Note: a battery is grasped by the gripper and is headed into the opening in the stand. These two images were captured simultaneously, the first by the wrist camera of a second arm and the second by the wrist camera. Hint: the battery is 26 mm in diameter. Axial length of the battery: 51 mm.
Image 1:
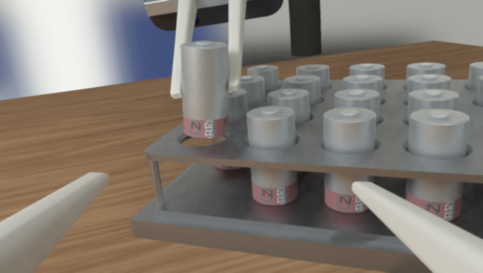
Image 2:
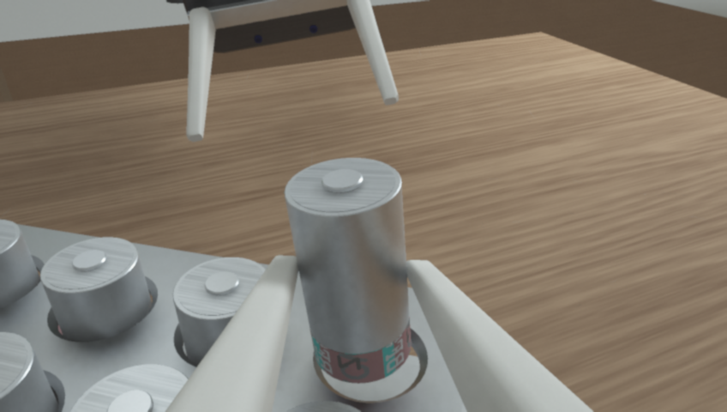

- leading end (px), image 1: (206, 131)
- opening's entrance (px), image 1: (203, 136)
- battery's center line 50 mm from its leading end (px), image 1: (204, 44)
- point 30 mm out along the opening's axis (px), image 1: (197, 86)
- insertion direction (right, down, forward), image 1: [0.08, 0.94, 0.33]
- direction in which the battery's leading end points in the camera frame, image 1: [-0.01, 0.94, 0.35]
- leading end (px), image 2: (362, 345)
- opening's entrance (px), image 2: (370, 355)
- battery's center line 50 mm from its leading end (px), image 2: (342, 183)
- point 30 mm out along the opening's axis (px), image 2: (371, 267)
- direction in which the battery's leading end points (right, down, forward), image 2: [0.09, 0.85, 0.52]
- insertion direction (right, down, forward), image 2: [0.00, 0.85, 0.53]
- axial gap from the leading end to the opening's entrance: 3.5 mm
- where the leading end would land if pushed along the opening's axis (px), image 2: (362, 354)
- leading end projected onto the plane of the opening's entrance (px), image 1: (206, 136)

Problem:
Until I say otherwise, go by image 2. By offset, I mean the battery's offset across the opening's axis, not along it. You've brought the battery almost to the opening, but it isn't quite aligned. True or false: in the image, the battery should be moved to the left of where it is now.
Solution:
False

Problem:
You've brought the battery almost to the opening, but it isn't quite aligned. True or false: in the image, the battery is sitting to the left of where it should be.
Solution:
True

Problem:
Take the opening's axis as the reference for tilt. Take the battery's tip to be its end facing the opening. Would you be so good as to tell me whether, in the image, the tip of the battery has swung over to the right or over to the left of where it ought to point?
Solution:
It has swung 5° over to the right.

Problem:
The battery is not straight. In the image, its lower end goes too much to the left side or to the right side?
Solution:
right

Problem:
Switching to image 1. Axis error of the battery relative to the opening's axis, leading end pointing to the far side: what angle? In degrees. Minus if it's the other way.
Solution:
1
